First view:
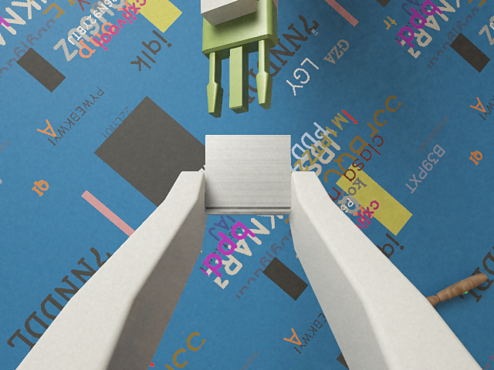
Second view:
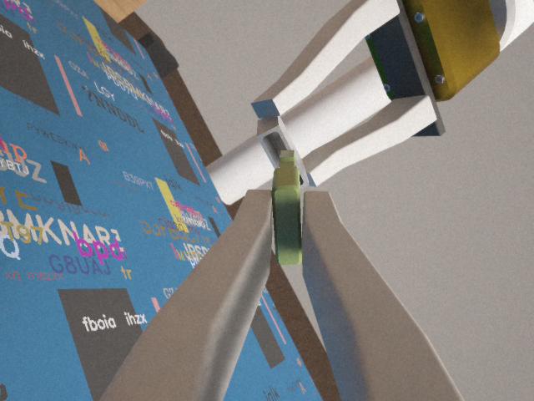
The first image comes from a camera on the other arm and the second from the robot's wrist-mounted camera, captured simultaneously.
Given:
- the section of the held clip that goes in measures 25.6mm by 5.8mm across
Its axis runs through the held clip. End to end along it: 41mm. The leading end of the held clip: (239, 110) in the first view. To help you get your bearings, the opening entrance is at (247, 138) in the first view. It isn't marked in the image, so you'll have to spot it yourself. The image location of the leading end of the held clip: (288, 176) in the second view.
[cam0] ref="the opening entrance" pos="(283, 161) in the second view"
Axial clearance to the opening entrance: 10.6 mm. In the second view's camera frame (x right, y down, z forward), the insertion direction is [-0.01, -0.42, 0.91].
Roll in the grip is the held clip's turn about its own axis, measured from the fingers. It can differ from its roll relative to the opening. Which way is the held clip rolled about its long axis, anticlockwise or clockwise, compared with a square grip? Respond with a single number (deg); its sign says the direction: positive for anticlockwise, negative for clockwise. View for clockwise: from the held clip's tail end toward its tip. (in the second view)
4
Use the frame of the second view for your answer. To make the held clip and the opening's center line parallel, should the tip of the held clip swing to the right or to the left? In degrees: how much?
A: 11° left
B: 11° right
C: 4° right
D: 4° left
D
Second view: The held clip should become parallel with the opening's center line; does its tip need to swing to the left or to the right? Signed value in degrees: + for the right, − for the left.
-4
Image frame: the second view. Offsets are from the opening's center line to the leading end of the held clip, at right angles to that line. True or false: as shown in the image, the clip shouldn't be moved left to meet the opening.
False
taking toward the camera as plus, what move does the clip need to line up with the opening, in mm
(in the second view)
+3.1 mm
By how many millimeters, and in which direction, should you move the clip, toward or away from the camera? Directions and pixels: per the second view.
3.1 mm toward the camera
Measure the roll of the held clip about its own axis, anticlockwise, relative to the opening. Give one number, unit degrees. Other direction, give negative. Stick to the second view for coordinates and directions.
-24
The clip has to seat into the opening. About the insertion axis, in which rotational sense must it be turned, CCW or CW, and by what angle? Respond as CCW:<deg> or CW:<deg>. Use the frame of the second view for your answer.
CCW:24
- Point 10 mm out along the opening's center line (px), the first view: (247, 112)
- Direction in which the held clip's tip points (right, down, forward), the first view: [0.00, 0.98, -0.19]
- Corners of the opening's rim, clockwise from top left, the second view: (261, 137), (277, 130), (304, 183), (290, 190)
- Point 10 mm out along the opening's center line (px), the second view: (284, 169)
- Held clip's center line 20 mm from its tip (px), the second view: (288, 198)
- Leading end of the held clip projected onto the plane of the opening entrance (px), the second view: (287, 167)
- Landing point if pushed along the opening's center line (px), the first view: (238, 138)
